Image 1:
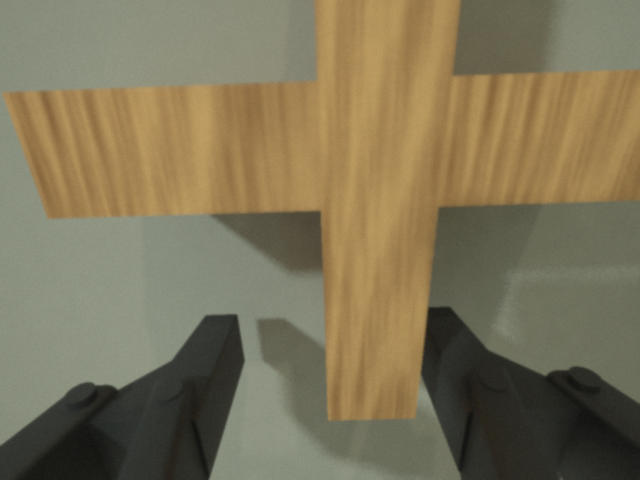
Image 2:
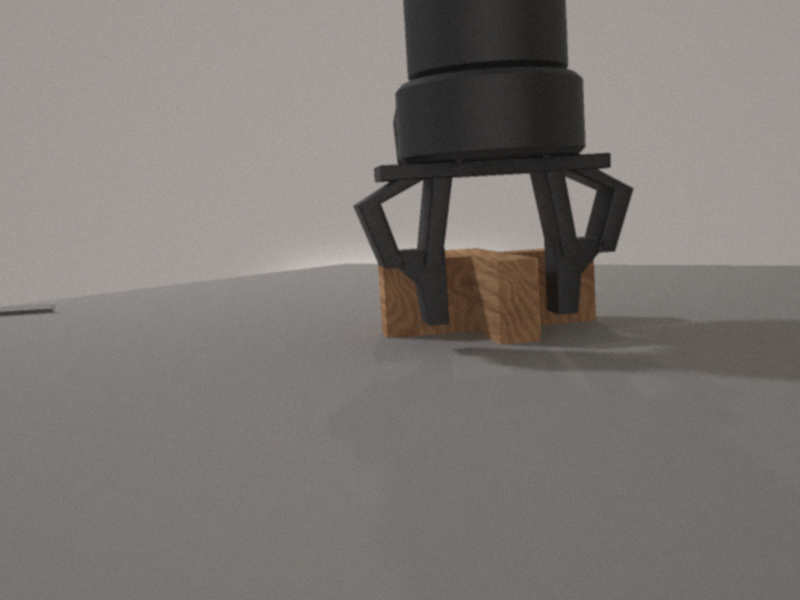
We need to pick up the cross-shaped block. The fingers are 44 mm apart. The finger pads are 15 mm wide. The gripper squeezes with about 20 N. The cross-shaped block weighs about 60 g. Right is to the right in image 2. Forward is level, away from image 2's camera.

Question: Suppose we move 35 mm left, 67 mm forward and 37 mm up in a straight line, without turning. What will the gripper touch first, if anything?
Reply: The cross-shaped block
